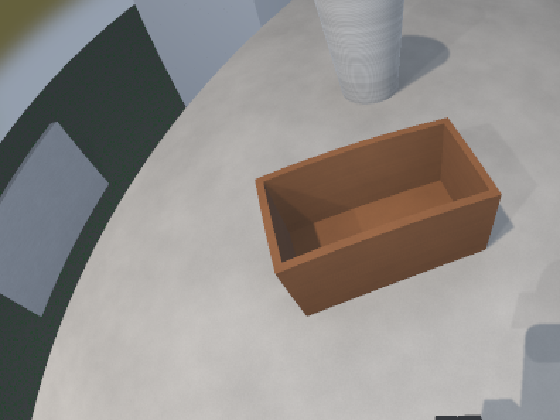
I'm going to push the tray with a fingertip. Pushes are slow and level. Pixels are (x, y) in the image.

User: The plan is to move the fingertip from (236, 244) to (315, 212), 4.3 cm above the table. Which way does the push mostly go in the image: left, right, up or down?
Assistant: right

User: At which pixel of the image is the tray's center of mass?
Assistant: (376, 218)

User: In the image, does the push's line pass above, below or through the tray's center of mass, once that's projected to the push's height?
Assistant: Through it

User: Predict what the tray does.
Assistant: It slides along with almost no turn.
